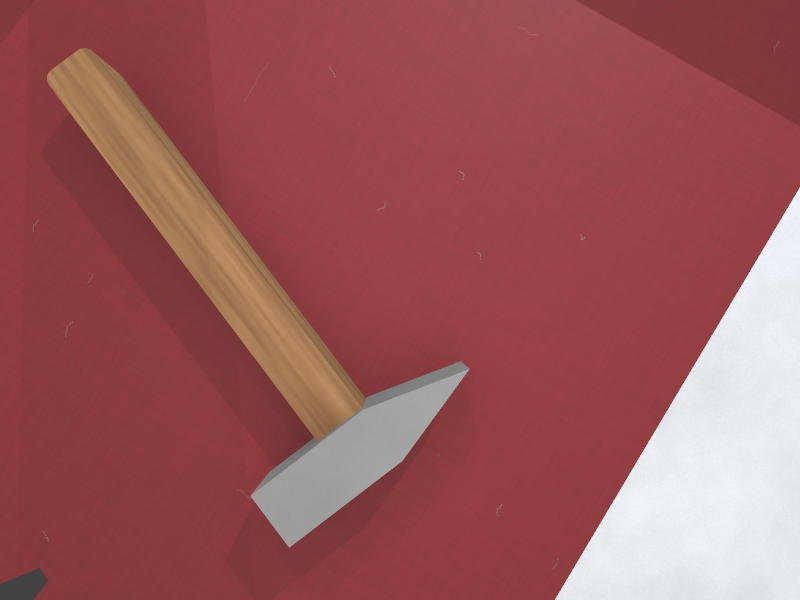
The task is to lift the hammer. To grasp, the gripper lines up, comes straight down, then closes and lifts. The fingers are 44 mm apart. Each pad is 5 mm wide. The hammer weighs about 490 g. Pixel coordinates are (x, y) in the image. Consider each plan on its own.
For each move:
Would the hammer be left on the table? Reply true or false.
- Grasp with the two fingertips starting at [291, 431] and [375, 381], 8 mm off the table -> false
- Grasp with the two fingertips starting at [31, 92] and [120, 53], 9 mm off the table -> true
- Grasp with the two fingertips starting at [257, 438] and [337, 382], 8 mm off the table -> true
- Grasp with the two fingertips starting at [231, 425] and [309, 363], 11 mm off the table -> true
